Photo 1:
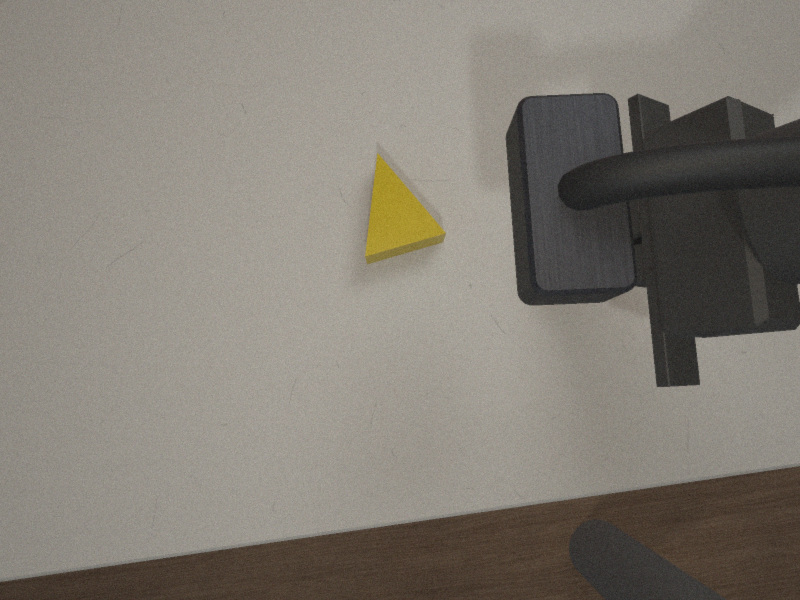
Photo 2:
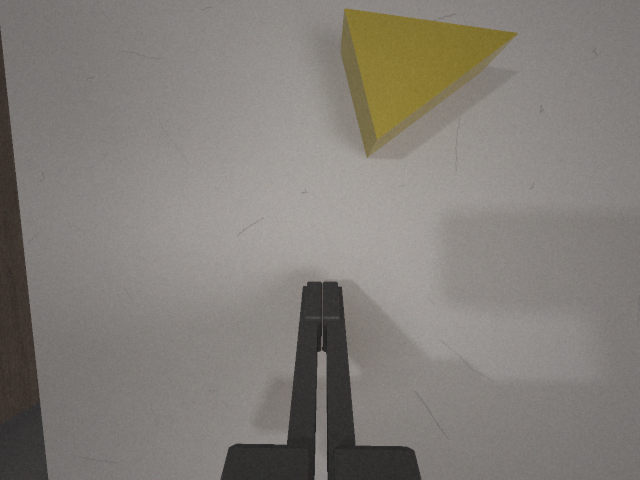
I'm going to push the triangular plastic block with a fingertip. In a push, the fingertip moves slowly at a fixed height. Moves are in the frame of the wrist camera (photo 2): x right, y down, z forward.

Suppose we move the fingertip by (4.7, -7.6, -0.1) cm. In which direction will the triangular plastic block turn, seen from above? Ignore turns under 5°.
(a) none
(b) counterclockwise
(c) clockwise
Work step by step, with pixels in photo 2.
The push goes from (322, 298) to (450, 93).
In photo 2, it goes mostly up.
The center of mass is at (403, 79). Projected to the push's height, it's at (399, 86).
The push's line passes right of the center of mass.
Pushing up, right of the center of mass, turns it counterclockwise.
Answer: b
